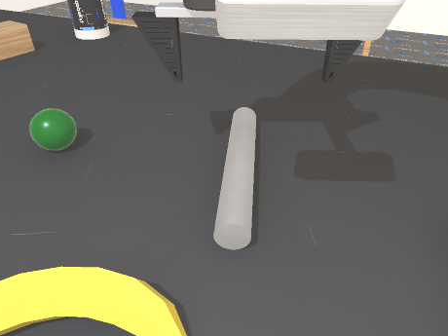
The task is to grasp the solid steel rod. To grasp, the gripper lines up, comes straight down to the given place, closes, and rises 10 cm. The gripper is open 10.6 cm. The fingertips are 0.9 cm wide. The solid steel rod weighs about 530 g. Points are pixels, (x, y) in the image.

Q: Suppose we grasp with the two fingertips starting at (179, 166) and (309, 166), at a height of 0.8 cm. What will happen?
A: It's held firmly, and lifts cleanly.
